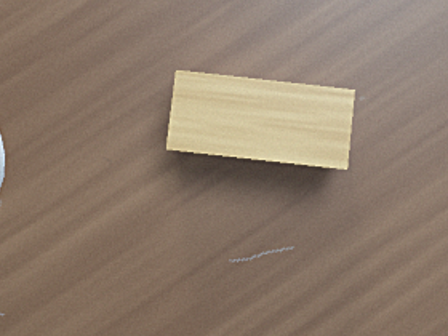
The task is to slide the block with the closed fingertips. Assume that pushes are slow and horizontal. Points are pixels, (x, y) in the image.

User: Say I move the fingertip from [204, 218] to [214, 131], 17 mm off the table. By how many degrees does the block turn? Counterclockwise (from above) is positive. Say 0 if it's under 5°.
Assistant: -24
